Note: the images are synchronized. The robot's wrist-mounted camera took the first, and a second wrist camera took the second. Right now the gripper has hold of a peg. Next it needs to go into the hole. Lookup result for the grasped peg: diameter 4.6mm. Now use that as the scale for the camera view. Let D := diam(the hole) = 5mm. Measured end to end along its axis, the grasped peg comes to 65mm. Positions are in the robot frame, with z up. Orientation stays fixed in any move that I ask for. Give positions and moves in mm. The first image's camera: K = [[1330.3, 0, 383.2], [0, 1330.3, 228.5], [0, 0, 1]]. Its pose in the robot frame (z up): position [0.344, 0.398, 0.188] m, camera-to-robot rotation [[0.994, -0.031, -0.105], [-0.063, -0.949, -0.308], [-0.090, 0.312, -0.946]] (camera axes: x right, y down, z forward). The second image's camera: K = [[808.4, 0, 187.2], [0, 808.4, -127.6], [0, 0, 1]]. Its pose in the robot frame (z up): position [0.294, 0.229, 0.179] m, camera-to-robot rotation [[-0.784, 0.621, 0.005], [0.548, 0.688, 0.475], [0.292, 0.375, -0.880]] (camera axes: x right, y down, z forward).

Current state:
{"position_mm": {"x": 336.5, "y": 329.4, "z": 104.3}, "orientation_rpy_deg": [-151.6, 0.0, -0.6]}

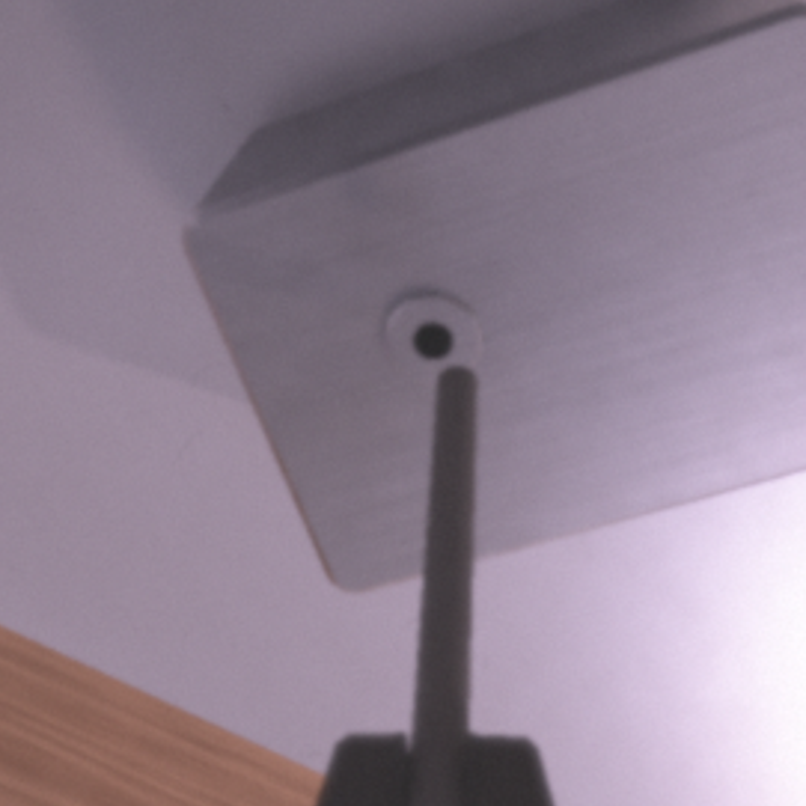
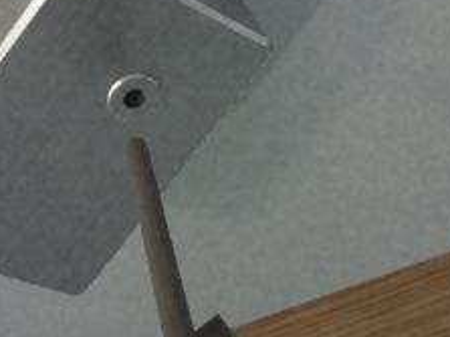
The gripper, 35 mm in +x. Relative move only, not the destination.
{"x": 35.0, "y": 0.0, "z": 0.0}
